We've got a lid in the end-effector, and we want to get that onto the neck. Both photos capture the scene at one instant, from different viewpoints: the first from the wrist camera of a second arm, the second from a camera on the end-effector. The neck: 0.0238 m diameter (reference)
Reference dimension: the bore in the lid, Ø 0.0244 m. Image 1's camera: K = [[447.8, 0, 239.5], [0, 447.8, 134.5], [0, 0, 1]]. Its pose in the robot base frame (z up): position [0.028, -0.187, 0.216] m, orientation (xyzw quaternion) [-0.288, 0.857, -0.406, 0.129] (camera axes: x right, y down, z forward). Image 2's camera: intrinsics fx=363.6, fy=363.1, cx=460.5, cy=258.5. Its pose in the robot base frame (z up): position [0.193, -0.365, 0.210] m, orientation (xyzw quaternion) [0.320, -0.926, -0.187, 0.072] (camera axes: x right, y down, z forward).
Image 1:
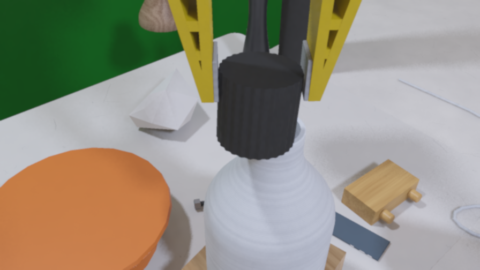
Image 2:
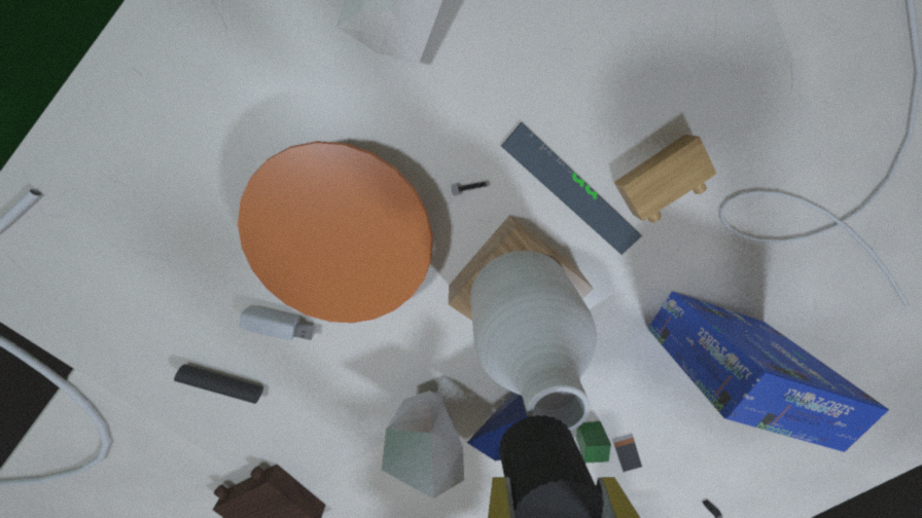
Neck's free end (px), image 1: [275, 127]
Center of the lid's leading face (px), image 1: [255, 136]
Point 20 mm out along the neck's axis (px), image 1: [279, 83]
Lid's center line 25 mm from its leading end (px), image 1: [260, 73]
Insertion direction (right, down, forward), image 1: [-0.01, 0.77, 0.64]
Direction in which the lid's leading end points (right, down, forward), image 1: [-0.06, 0.83, 0.56]
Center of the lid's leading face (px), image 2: [536, 445]
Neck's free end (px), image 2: [558, 411]
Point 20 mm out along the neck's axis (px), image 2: [574, 459]
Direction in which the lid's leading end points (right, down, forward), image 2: [-0.06, -0.30, 0.95]
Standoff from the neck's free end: 5 mm
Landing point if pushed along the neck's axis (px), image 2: [533, 434]
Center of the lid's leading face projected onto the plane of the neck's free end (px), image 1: [254, 147]
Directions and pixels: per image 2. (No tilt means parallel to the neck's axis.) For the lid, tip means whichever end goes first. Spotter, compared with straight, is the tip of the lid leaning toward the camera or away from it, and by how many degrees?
Away from the camera, 4°
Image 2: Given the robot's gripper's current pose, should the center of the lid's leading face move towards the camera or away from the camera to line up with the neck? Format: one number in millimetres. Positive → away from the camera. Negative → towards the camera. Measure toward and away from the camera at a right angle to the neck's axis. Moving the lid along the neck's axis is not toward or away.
-9
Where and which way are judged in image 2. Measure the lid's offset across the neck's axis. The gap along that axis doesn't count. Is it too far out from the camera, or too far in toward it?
Too far out from the camera, 9 mm.
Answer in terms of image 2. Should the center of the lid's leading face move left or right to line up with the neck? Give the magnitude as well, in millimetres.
Right, 12 mm
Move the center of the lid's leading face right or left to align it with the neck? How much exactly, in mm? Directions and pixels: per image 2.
Right, 12 mm
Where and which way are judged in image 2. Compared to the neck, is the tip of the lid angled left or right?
Left.
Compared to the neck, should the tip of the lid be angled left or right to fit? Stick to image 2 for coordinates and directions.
Right.
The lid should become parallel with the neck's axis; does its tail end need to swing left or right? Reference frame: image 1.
Left
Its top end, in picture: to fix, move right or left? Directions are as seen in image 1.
left
